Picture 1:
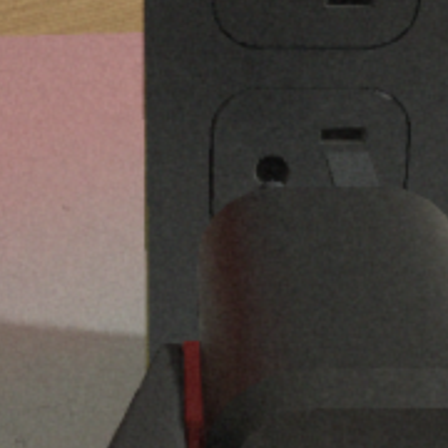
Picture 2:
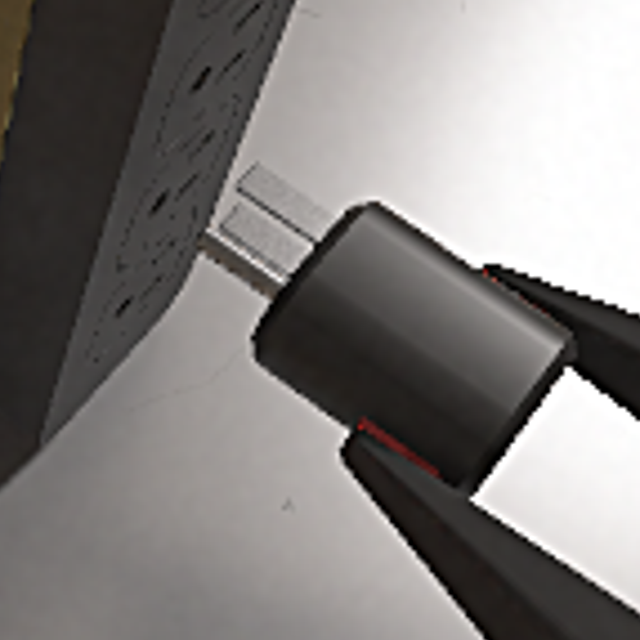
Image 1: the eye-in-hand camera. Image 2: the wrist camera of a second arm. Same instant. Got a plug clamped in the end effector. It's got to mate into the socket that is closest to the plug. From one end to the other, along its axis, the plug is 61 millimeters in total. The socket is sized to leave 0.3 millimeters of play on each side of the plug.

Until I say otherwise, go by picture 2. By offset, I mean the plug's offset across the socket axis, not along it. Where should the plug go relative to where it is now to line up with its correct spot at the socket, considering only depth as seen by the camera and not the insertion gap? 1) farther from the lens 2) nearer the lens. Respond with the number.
1
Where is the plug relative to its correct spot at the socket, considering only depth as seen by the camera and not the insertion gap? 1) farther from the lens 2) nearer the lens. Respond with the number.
2
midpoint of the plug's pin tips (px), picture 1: (310, 193)
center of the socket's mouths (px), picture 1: (308, 171)
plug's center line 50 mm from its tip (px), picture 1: (362, 413)
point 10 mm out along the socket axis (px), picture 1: (316, 202)
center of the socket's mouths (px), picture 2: (177, 184)
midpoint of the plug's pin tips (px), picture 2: (220, 214)
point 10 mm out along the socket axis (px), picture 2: (224, 217)
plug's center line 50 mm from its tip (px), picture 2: (468, 387)
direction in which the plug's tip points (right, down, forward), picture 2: [-0.77, -0.57, 0.30]
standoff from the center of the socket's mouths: 9.3 mm
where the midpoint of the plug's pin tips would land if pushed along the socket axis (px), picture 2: (176, 183)
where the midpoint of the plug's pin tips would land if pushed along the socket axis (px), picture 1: (304, 165)
